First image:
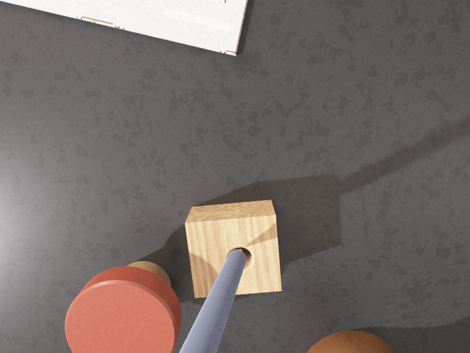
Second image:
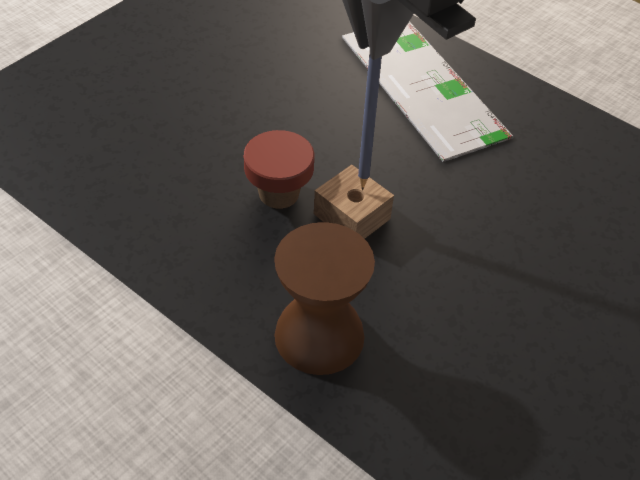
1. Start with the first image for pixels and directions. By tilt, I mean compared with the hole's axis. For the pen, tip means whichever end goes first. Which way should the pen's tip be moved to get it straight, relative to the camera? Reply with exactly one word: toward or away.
toward
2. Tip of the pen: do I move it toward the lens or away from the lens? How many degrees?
Toward the lens, 7°
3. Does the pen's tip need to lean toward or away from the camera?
It needs to lean toward the camera.
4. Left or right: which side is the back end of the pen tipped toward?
Left
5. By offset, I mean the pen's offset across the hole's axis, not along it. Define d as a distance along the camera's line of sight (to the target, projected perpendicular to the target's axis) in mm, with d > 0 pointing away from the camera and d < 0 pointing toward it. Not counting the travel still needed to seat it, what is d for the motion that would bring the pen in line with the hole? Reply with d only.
5.2
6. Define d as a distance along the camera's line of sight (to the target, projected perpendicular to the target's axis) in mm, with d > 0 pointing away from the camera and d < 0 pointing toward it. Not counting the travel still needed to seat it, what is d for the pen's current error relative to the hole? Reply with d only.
-5.2
